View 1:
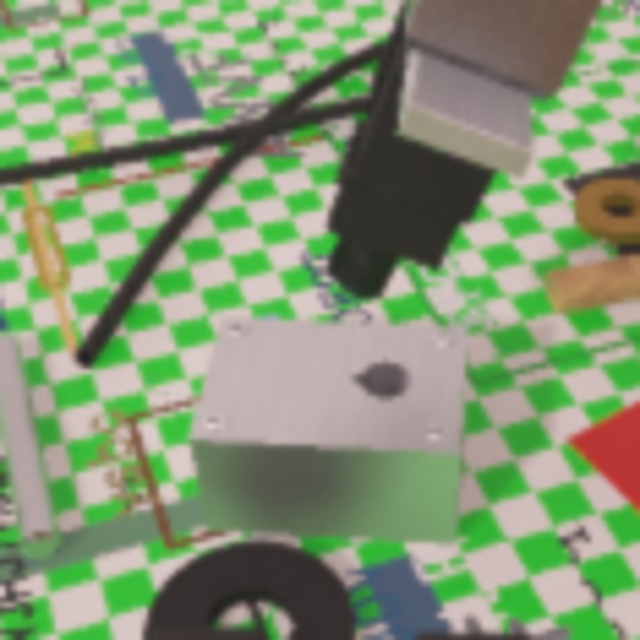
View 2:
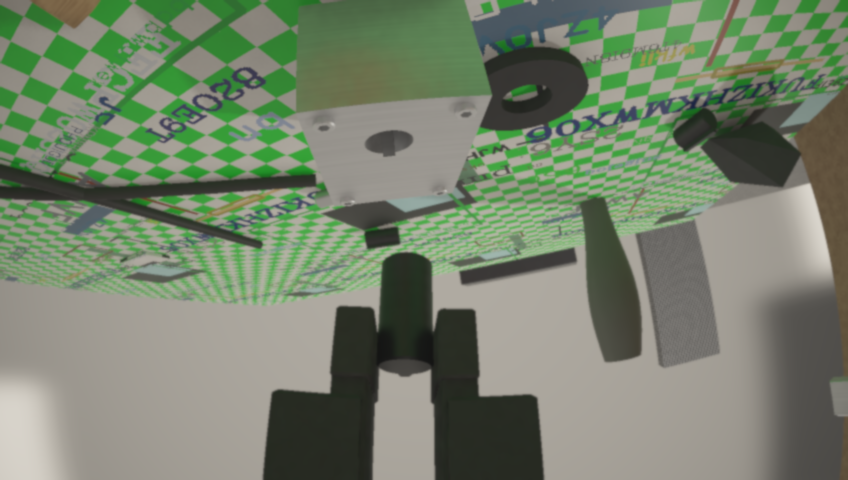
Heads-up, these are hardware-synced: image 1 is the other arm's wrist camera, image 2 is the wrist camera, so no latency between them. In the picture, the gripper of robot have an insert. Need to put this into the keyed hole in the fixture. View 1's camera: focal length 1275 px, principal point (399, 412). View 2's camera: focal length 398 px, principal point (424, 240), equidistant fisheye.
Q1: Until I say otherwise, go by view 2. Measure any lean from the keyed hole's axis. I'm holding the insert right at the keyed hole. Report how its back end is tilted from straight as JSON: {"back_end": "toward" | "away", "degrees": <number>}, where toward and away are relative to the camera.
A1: {"back_end": "toward", "degrees": 22.1}
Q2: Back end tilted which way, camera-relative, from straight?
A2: Toward the camera.
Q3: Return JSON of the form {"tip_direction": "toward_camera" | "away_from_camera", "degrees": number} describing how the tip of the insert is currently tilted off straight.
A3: {"tip_direction": "away_from_camera", "degrees": 22.1}
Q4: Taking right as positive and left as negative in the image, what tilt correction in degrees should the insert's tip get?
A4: -7.8°
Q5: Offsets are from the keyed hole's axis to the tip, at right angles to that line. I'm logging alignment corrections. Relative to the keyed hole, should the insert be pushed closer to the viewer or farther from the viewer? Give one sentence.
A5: It should be pushed closer to the viewer.
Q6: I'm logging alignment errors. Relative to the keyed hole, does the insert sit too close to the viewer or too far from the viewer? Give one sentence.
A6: It sits too far from the viewer.
